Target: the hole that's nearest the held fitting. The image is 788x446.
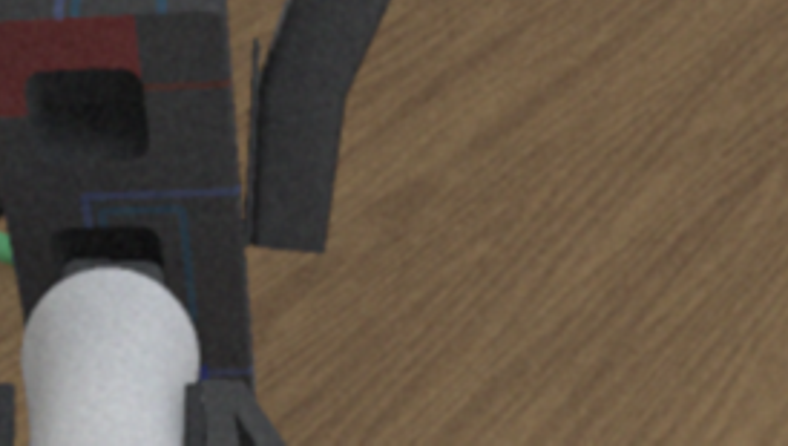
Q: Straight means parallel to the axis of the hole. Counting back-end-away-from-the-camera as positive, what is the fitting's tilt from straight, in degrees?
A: -17.8 degrees

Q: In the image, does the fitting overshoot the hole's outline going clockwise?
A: Yes.

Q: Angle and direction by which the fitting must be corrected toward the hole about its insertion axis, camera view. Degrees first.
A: 6.0° counterclockwise

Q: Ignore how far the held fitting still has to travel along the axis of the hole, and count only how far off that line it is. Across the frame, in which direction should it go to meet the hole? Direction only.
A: left

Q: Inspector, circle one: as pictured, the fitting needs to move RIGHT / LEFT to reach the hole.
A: Left
